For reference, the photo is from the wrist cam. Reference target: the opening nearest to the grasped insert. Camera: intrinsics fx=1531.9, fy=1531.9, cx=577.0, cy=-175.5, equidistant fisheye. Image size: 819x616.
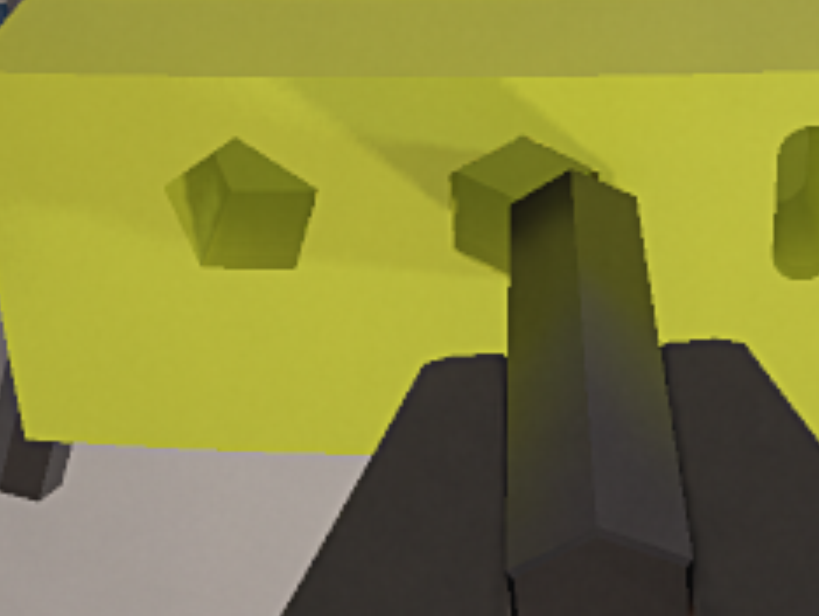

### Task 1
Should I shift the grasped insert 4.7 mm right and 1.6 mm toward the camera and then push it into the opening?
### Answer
No. That move goes the wrong way. Roll the grasped insert 3° clockwise, as seen from its rear end. Move the grasped insert 4.7 mm left and 1.6 mm toward the camera. Then push it straight in.
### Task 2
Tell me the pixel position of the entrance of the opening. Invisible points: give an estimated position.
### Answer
(524, 212)
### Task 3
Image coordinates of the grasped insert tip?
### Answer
(574, 230)
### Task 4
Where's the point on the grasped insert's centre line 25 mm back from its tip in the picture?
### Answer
(585, 376)
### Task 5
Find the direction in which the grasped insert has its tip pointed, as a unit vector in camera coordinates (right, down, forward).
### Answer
[-0.04, -0.23, 0.97]
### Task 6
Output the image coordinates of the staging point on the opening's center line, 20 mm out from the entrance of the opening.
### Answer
(525, 323)
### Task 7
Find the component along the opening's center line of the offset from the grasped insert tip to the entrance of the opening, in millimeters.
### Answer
1.1
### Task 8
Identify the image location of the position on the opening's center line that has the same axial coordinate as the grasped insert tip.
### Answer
(524, 218)
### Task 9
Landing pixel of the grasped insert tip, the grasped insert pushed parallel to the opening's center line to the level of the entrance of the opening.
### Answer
(574, 225)
